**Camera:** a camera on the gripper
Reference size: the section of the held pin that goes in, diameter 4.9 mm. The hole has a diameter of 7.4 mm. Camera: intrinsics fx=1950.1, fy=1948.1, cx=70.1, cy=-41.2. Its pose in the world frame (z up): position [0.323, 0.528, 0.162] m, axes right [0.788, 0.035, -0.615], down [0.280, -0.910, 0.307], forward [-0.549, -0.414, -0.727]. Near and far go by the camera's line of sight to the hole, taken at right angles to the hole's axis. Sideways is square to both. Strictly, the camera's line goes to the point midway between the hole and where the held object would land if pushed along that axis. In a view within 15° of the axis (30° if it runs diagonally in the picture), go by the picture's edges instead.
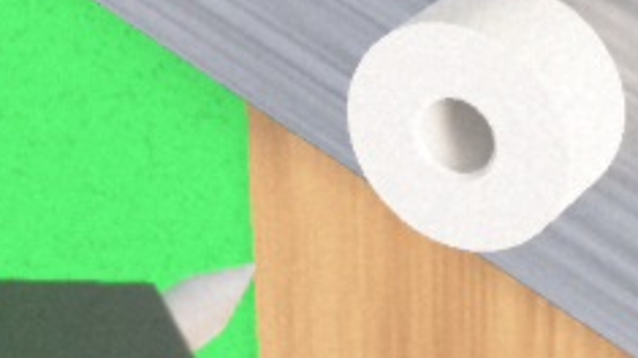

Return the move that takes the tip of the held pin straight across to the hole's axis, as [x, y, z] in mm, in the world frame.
[0.3, -2.6, 0.0]
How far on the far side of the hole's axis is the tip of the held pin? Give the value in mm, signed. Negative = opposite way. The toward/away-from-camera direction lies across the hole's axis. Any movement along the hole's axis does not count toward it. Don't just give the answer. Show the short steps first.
Leading end at (251, 267), hole at (454, 138)
Gap along the axis ≈ 33.2 mm
Pushed straight in, it lands at (454, 111)
Its miss has a component of 16.6 px to the near side
Scale that way ≈ 8.96 px/mm
Offset = 16.6 / 8.96 = 1.9 mm
Answer: -1.9
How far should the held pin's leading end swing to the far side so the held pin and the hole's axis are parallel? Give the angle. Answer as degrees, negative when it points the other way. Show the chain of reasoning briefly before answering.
Leading end at (251, 267)
10 mm back along its center line: (179, 319)
If it were straight, that would be at (177, 324)
The difference has a component of 4.5 px to the near side
At about 9.39 px/mm, that's 4.5 / 9.39 = 0.5 mm
Its back end leans asin(0.5 / 10) = 3° that way, so its leading end points to the far side
Answer: -3
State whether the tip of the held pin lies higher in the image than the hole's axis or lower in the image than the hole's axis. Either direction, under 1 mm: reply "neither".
higher
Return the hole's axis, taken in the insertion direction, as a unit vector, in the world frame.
[0.00, 0.00, -1.00]
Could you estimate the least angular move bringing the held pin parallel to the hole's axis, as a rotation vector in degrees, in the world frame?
[3, -1, 0]
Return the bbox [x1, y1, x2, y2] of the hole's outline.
[417, 100, 491, 175]
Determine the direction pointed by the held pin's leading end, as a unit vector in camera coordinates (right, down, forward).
[0.60, -0.27, 0.75]
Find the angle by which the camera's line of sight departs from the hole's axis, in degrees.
37
